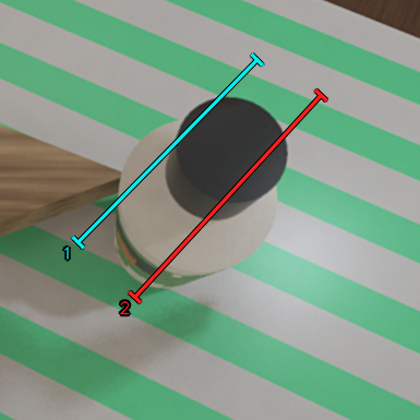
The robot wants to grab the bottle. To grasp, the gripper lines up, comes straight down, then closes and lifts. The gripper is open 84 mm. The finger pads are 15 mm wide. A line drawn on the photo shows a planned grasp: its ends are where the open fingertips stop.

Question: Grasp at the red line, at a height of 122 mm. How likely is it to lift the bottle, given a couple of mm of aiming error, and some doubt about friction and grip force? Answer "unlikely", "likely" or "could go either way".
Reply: likely
